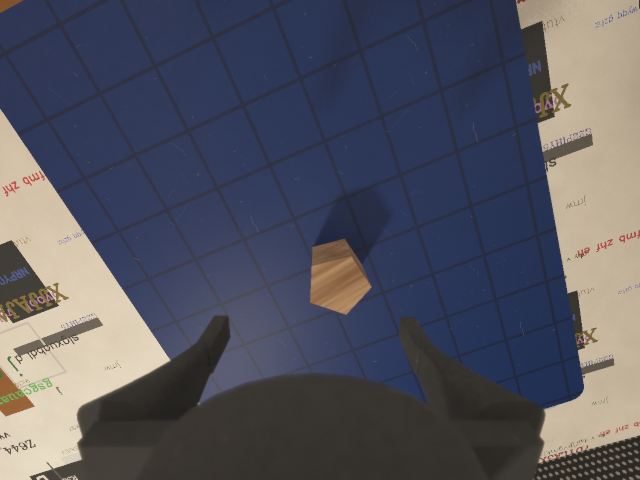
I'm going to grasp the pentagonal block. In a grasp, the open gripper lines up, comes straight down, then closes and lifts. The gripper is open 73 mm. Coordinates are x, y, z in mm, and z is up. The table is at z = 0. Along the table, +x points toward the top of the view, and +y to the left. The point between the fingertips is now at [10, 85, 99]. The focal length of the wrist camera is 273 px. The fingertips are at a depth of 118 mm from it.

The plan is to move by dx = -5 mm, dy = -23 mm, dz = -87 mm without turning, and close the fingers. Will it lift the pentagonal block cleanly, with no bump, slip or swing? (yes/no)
yes

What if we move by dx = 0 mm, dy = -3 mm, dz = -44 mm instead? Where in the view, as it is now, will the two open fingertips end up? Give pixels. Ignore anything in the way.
[257, 283] and [382, 284]

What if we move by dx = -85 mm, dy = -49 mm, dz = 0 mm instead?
[339, 469] and [479, 469]

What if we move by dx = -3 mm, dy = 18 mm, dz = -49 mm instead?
[225, 284] and [346, 284]

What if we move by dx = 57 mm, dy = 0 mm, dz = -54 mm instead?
[250, 182] and [379, 184]

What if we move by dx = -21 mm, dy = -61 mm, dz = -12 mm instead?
[365, 349] and [511, 349]

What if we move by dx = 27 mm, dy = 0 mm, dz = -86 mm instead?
[263, 222] and [366, 223]

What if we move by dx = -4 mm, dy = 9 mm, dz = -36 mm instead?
[233, 295] and [363, 296]

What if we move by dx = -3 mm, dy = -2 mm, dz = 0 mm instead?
[234, 331] and [402, 332]
